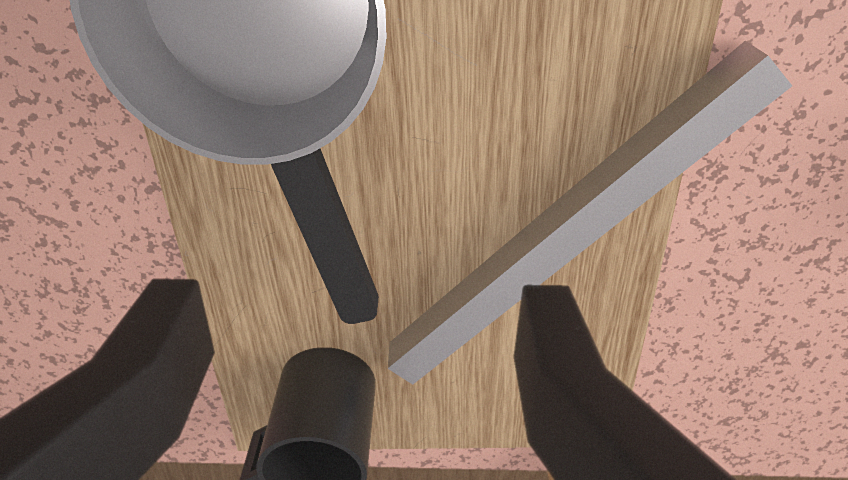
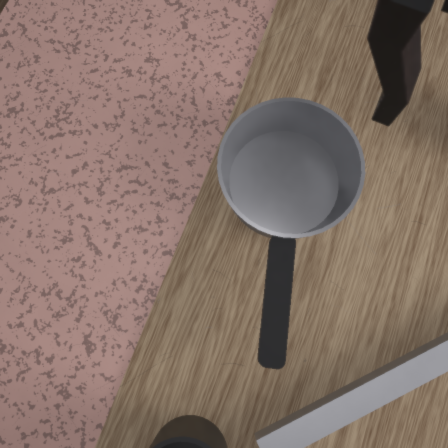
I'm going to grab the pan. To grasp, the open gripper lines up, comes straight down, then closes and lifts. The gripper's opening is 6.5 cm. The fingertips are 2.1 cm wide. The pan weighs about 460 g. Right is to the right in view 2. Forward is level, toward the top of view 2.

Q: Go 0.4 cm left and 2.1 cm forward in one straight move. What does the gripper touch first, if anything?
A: Nothing
